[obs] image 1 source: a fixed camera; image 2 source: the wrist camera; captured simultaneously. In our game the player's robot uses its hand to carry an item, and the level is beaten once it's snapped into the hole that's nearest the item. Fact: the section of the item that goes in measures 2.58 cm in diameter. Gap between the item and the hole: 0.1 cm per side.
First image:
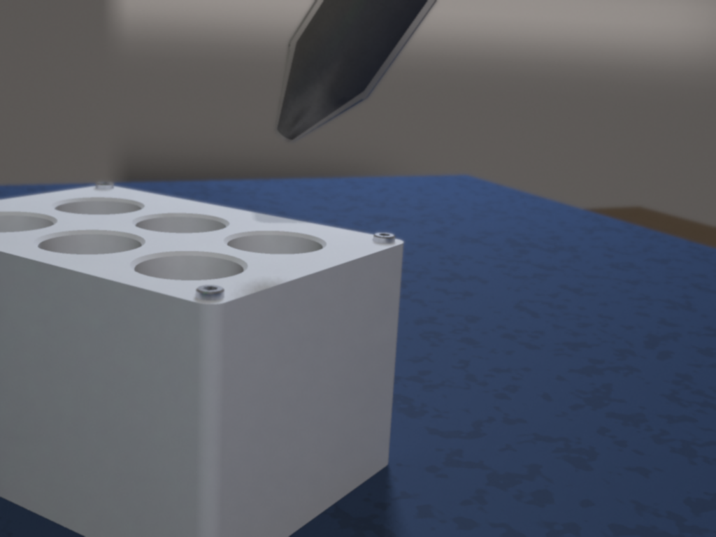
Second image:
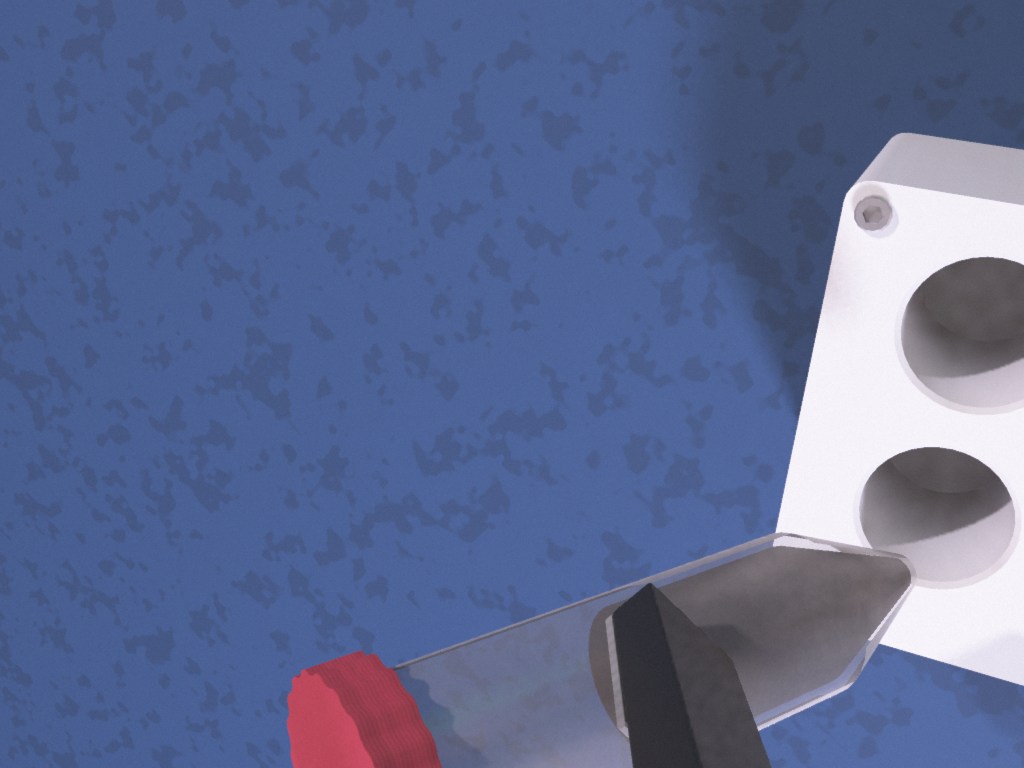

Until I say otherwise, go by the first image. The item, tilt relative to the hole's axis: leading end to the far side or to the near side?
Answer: far side
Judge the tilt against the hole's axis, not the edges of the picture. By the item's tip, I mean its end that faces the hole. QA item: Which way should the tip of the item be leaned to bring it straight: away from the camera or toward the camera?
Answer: The tip should be leaned 19° toward the camera.
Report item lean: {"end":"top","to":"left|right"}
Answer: {"end":"top","to":"right"}
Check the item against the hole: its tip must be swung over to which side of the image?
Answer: Right
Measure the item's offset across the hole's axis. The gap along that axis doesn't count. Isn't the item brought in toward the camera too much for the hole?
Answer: Yes
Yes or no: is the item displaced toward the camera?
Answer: Yes
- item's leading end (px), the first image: (284,135)
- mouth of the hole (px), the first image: (275,241)
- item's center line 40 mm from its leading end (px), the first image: (364,15)
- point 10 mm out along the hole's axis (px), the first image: (276,208)
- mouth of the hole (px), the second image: (934,517)
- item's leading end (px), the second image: (900,572)
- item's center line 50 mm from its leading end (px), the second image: (666,667)
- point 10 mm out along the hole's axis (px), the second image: (931,540)
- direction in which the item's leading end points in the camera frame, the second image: [0.84, -0.19, 0.51]
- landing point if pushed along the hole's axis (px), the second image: (915,497)
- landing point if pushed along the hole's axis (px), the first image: (280,246)
